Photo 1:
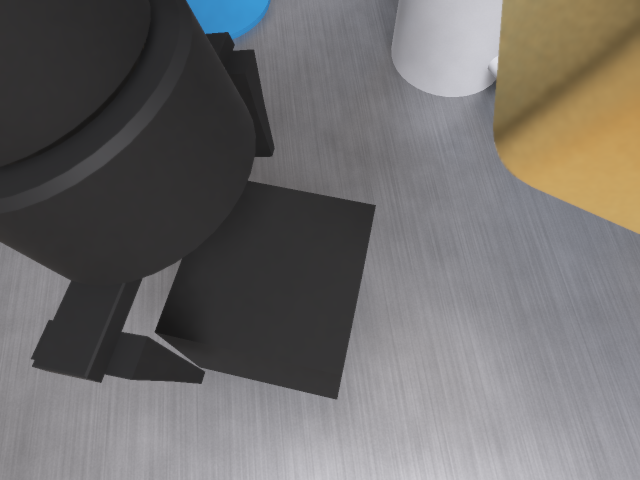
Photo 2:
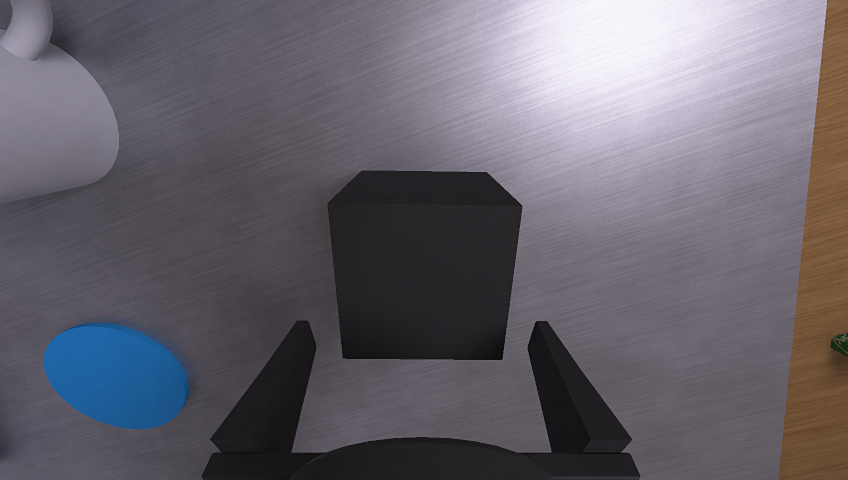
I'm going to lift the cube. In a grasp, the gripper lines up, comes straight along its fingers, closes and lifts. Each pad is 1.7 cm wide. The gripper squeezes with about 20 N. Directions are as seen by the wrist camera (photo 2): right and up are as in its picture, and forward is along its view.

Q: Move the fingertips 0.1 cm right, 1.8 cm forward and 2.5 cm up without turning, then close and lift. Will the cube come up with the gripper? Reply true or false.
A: true

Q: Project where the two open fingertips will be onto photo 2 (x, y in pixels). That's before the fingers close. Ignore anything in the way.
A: (329, 265) and (519, 265)
